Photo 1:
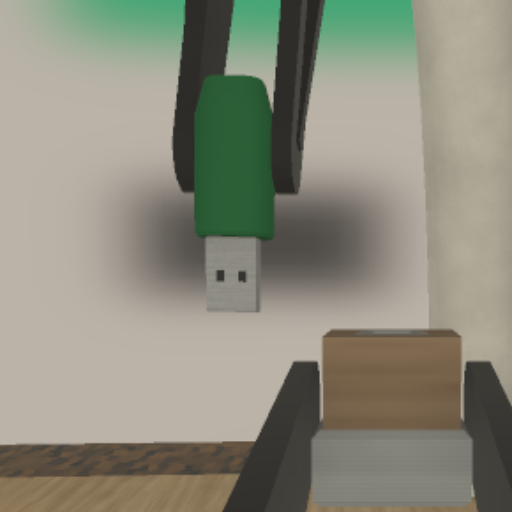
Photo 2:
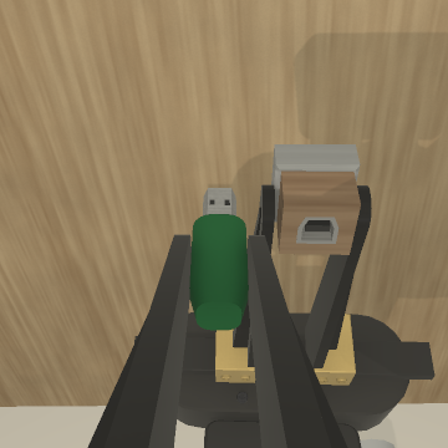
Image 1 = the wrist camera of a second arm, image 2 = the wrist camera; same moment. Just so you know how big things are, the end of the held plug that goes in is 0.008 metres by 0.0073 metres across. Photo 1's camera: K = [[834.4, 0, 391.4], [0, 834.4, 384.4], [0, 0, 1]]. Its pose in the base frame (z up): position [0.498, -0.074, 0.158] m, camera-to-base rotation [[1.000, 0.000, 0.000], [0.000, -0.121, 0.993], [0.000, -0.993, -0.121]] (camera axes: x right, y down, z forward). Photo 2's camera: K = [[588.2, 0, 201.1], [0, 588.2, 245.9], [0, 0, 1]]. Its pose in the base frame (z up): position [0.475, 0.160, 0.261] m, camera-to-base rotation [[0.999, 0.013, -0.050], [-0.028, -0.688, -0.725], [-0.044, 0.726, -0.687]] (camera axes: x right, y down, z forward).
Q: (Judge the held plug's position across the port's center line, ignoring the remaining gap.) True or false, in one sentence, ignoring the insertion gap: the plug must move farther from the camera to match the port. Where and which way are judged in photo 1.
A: False, it must not move farther from the camera.
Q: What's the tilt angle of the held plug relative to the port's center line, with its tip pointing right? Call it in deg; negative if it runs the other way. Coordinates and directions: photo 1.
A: -1
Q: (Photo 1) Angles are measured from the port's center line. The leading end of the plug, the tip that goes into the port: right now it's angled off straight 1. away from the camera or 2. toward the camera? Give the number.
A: 2
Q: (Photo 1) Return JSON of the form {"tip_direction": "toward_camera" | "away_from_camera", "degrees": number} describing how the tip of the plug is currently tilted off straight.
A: {"tip_direction": "toward_camera", "degrees": 2}
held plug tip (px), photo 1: [235, 311]
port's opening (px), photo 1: [391, 332]
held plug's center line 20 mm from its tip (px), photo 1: [235, 188]
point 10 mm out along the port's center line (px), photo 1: [391, 264]
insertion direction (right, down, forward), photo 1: [0.00, 0.99, 0.12]
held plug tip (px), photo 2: [219, 198]
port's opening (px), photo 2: [317, 230]
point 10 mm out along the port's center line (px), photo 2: [321, 258]
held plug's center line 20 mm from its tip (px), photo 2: [219, 257]
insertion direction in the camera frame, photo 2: [0.04, -0.73, 0.68]
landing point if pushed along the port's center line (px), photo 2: [219, 191]
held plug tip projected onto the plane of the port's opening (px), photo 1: [236, 327]
